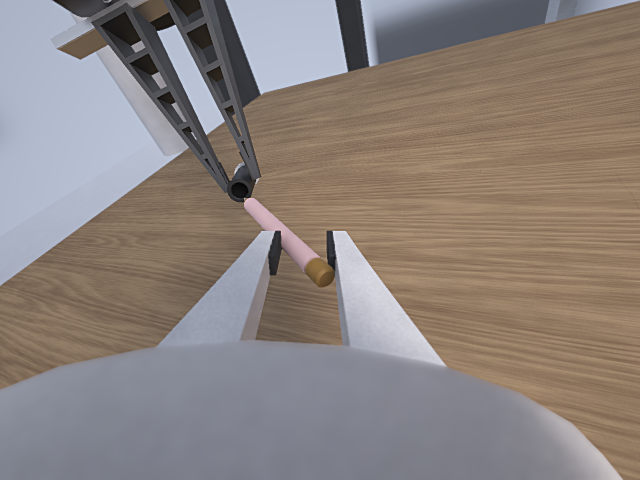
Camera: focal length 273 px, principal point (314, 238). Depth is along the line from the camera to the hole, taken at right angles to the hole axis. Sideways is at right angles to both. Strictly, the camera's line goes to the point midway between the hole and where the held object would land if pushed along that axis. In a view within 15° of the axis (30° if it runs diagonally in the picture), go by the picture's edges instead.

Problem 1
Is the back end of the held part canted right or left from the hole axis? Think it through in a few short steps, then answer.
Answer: Leading end at (244, 198)
50 mm back along its center line: (277, 230)
If it were straight, that would be at (230, 234)
The difference has a component of 41.5 px right
At about 2.22 px/mm, that's 41.5 / 2.22 = 18.7 mm
Its back end leans asin(18.7 / 50) = 22° that way, so its leading end points left
So: right

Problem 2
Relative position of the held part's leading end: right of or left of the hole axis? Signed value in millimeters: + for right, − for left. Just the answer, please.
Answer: 4.4

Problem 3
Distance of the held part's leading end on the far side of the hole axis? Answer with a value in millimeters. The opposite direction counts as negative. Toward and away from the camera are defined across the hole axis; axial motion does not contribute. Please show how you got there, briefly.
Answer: Leading end at (244, 198), hole at (239, 190)
Gap along the axis ≈ 0.5 mm
Pushed straight in, it lands at (244, 198)
Its miss has a component of 4.5 px away from the camera
Scale that way ≈ 1.56 px/mm
Offset = 4.5 / 1.56 = 2.9 mm
So: 2.9

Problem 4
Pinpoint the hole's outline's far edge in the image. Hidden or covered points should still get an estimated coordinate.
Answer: (236, 197)

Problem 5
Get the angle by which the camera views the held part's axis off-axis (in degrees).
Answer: 24

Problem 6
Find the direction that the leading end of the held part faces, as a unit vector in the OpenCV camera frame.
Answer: [-0.50, -0.41, 0.76]
